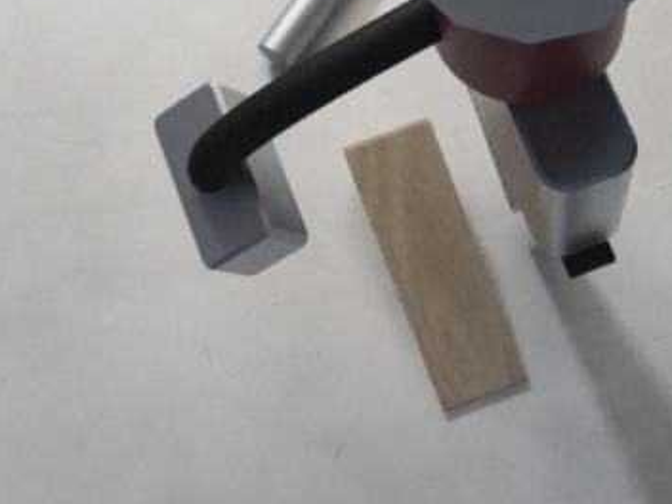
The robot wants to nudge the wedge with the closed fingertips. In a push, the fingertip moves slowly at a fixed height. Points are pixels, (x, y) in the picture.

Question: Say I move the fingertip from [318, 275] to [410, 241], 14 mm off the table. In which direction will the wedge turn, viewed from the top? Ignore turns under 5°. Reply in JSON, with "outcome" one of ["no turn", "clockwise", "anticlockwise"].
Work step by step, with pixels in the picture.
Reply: In the picture, it goes mostly right.
The center of mass is at [423, 236].
The push's line passes through the center of mass.
Pushing right, through the center of mass, slides it with almost no turn.
Answer: {"outcome": "no turn"}
